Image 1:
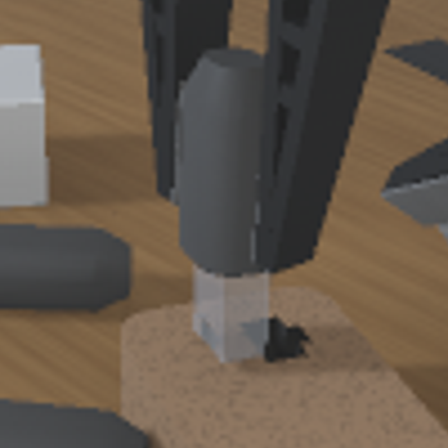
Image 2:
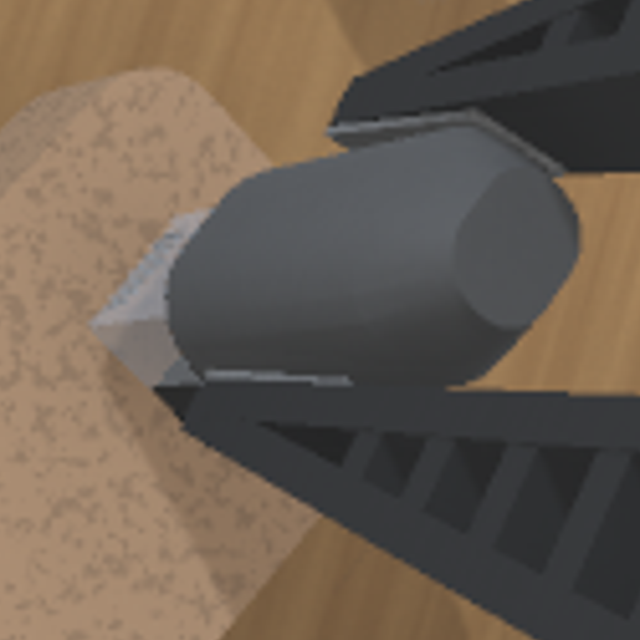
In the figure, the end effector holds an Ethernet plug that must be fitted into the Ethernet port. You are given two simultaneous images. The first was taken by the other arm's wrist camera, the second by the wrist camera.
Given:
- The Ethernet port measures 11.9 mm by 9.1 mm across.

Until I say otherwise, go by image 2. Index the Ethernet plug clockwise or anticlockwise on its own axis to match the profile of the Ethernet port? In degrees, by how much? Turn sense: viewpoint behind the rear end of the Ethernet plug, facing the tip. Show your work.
Across its tip, its midline runs from (121, 261) to (199, 340)
Matched to the Ethernet port, that would run from (122, 260) to (198, 342)
So it's rolled about 1° anticlockwise
So: Clockwise, 1°

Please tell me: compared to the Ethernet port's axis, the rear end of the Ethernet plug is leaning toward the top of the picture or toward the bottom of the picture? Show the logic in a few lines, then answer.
Tip at (160, 301)
30 mm back along its center line: (380, 267)
If it were straight, that would be at (357, 292)
The difference has a component of 24.5 px toward the top of the picture
At about 15.39 px/mm, that's 24.5 / 15.39 = 1.6 mm
Its rear end leans asin(1.6 / 30) = 3° that way, so its tip points toward the bottom of the picture
So: Up

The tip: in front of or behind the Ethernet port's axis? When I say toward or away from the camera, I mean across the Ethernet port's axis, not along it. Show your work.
Image 2: tip at (160, 301), Ethernet port at (229, 365)
Image 1: tip at (228, 343), Ethernet port at (273, 338)
Let g be the gap along the axis, d the offset away from image 2's camera, and s the offset downward in image 2
s ≈ -5.0 mm
In image 2 it looks -5.2 mm out along the axis: 0.45 g + 0.89 d + 0.03 s = -5.2
In image 1 it looks -1.1 mm out along the axis: 0.84 g + 0.51 d - 0.18 s = -1.1
Solving: g = 1.5 mm, d = -6.5 mm
So: In front

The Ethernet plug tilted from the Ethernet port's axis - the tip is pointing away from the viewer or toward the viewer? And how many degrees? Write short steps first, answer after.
Tip at (160, 301)
30 mm back along its center line: (380, 267)
If it were straight, that would be at (357, 292)
The difference has a component of 23.4 px away from the viewer
At about 13.46 px/mm, that's 23.4 / 13.46 = 1.7 mm
Its rear end leans asin(1.7 / 30) = 3° that way, so its tip points toward the viewer
So: Toward, 3°

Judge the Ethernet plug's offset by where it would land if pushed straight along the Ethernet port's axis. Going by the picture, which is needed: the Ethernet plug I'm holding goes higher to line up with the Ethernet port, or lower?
lower

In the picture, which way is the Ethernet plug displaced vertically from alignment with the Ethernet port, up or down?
Up
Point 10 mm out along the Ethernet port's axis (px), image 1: (277, 283)
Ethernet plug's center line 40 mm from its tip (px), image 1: (234, 92)
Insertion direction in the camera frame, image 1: [-0.09, 0.82, 0.56]
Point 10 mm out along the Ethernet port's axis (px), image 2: (290, 365)
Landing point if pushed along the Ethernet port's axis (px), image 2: (152, 301)
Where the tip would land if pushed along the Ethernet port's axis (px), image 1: (227, 351)

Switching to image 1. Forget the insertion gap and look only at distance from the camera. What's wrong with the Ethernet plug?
Too close to the camera.
